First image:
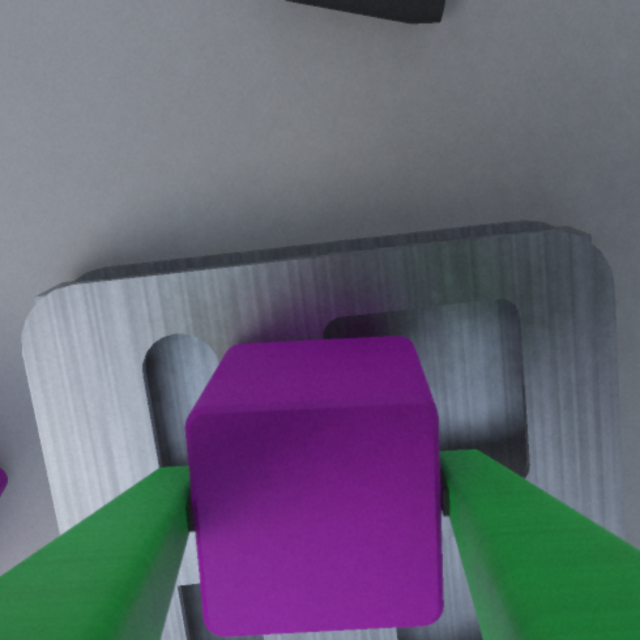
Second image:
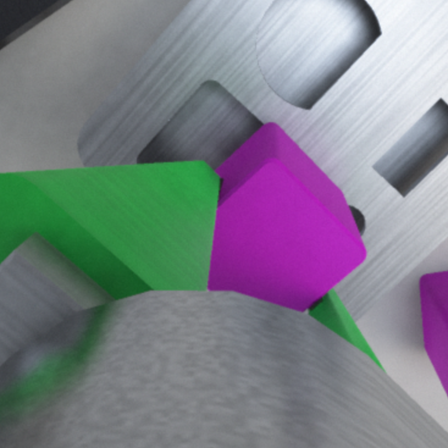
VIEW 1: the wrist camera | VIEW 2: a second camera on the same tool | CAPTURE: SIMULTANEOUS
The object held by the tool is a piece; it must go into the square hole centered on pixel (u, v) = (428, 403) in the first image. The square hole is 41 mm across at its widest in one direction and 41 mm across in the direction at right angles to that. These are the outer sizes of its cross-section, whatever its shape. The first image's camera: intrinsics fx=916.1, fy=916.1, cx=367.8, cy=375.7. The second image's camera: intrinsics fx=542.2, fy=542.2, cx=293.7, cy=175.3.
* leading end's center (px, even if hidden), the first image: (324, 430)
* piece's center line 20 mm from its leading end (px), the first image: (322, 461)
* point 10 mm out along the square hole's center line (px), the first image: (433, 417)
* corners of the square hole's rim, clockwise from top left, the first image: (320, 319), (518, 296), (531, 483), (343, 504)
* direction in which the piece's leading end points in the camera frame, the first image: [-0.02, -0.24, 0.97]
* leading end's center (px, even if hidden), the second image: (269, 195)
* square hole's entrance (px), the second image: (215, 159)
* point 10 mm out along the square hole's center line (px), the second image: (212, 166)
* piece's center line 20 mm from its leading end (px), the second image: (269, 215)
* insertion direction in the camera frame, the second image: [-0.04, -0.27, 0.96]
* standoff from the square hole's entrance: 0.6 mm
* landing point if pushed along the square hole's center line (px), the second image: (269, 194)
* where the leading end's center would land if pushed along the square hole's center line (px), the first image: (324, 429)

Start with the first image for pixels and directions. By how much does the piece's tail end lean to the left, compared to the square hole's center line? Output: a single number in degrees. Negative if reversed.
0.6

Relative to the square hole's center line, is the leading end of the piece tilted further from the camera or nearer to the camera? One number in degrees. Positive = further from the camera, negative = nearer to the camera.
0.8

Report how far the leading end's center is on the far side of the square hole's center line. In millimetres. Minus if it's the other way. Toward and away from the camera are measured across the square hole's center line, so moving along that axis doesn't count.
2.2

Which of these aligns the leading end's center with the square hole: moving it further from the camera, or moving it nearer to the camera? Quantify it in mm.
2.2 mm nearer

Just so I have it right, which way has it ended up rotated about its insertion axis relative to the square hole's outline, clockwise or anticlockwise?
Clockwise

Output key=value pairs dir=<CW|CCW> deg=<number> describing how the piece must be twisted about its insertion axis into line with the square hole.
dir=CCW deg=3.5

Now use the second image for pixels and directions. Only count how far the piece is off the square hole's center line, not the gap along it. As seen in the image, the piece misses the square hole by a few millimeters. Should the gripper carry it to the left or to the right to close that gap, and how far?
To the left, 20.6 mm
